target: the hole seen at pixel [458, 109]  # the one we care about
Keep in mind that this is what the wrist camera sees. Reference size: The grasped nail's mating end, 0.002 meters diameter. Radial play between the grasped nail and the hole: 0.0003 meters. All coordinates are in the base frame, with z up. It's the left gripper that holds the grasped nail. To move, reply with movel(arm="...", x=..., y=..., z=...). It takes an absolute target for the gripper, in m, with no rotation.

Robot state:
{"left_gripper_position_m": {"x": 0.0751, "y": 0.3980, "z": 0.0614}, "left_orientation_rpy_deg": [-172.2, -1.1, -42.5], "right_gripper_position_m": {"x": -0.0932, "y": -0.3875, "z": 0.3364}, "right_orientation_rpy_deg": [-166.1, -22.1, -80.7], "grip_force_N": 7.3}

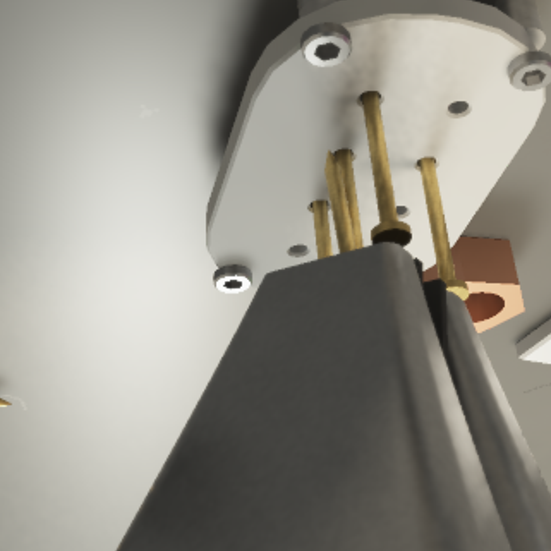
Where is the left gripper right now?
{"x": 0.0751, "y": 0.3980, "z": 0.0614}
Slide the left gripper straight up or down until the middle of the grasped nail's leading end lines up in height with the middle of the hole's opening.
movel(arm="left", x=0.0751, y=0.3980, z=0.0601)
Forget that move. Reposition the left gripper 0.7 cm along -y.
movel(arm="left", x=0.0751, y=0.3910, z=0.0614)
